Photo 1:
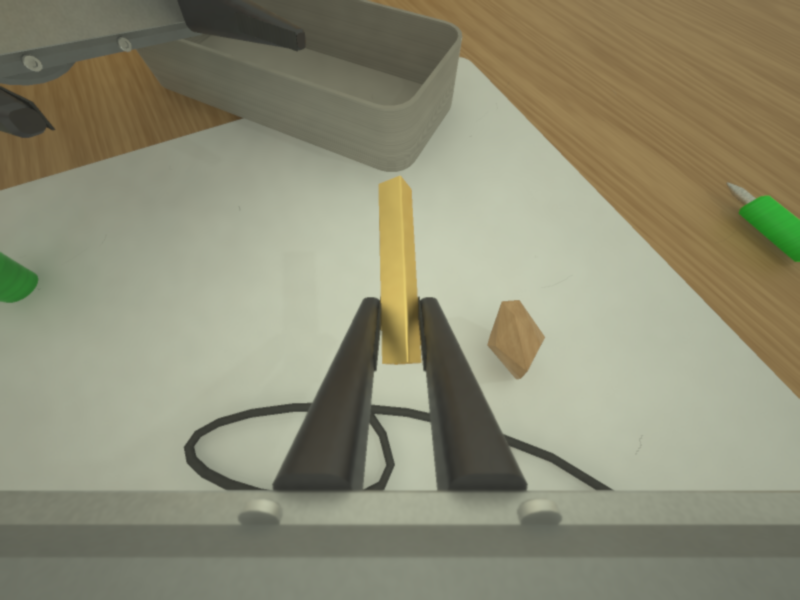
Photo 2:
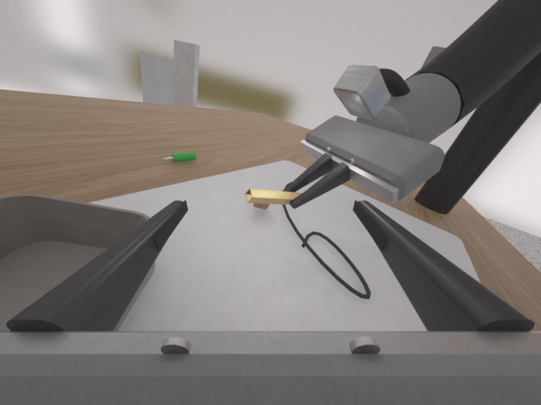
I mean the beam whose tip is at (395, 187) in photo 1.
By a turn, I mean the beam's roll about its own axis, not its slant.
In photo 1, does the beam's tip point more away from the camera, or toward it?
away
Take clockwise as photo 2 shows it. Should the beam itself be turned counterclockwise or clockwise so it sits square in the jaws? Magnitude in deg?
counterclockwise, 28°
